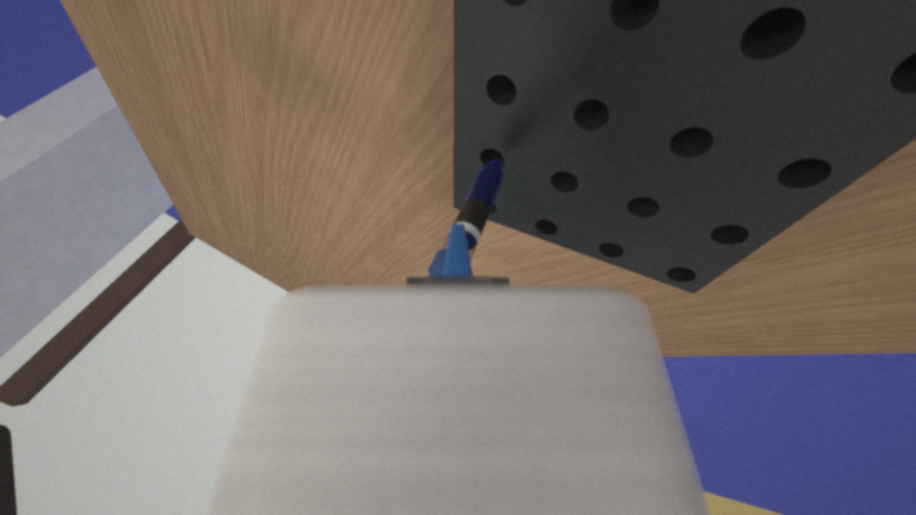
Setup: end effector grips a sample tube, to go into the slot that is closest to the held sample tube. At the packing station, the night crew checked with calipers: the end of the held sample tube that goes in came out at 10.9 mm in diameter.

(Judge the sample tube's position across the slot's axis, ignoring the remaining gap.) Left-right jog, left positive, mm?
2.5 mm
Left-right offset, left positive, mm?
-2.5 mm
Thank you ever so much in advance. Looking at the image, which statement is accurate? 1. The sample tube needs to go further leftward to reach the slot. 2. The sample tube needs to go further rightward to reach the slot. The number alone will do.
1
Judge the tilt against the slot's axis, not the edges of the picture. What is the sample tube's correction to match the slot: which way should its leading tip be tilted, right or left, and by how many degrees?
Right, 3 degrees
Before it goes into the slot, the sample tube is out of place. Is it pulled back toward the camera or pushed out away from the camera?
Pulled back
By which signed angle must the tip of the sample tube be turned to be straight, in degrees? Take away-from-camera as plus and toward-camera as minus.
-8°
